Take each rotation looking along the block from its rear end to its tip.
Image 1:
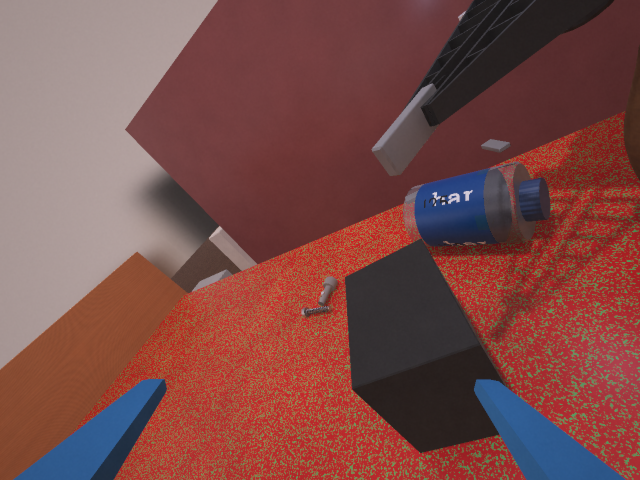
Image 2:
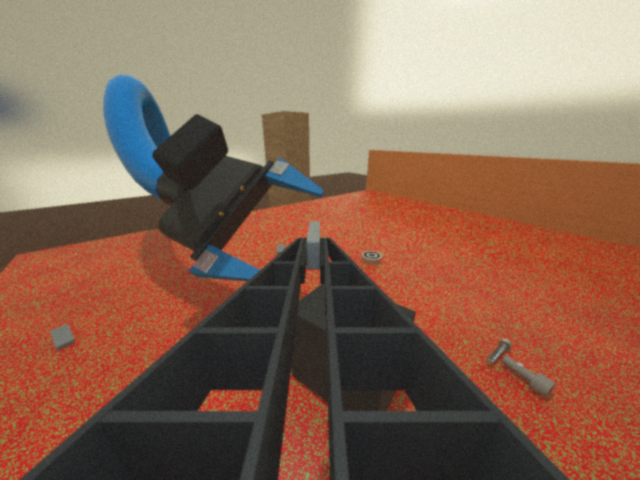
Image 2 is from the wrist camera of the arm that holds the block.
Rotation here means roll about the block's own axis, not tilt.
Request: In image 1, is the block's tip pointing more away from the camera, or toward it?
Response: Toward

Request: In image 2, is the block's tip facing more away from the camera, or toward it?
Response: Away
